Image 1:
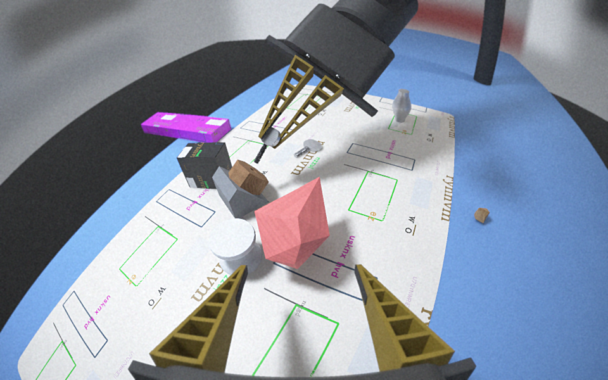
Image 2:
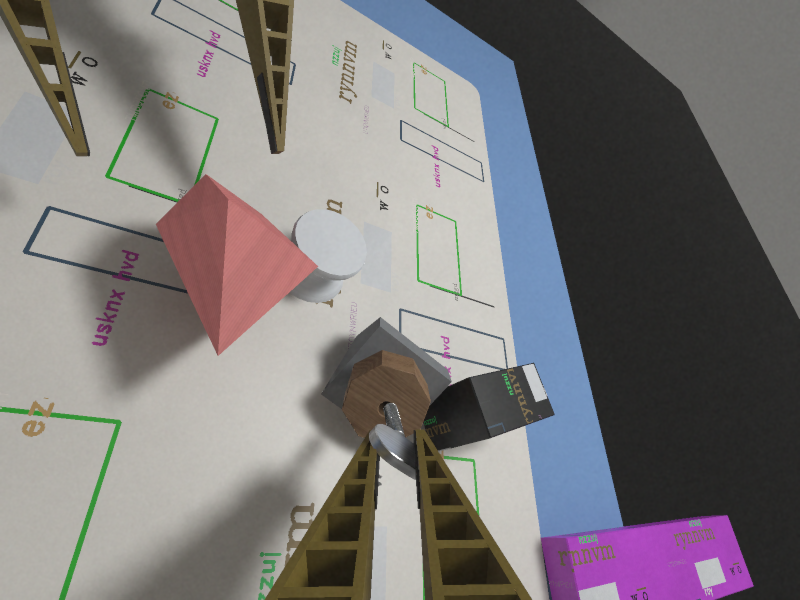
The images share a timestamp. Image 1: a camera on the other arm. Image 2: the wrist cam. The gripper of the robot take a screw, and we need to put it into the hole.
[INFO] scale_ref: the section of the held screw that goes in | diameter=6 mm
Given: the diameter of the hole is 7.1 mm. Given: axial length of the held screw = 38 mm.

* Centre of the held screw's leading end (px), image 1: [255, 162]
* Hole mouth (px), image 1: [253, 170]
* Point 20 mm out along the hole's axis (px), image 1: [264, 153]
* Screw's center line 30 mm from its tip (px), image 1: [270, 135]
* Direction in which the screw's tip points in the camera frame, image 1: [-0.50, 0.86, 0.13]
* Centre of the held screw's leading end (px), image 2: [390, 408]
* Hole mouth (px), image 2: [386, 409]
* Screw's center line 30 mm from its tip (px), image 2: [400, 452]
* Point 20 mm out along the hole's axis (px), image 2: [386, 435]
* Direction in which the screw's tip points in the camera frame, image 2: [-0.14, -0.26, 0.95]
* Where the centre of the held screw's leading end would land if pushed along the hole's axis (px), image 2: [390, 399]
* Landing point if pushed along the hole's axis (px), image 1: [251, 169]

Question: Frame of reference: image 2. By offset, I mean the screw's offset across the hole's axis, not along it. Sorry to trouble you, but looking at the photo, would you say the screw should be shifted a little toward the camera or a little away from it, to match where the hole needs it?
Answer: away

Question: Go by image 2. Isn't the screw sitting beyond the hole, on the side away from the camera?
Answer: No

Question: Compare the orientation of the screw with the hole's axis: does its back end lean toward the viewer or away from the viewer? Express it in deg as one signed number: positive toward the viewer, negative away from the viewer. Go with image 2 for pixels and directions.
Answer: 0

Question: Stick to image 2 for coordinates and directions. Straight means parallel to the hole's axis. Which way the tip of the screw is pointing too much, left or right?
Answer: It points too much to the left.

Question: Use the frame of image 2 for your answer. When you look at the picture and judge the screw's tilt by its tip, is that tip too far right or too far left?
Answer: The tip is too far left.

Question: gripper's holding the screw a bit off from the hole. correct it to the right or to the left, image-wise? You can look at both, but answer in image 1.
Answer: to the right

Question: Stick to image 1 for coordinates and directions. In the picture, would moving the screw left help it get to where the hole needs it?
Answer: No

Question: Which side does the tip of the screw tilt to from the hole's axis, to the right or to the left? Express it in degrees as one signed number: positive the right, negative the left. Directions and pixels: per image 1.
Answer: 6

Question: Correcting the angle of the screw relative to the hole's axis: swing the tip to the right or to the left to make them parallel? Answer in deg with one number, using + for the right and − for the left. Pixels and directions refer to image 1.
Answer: -6
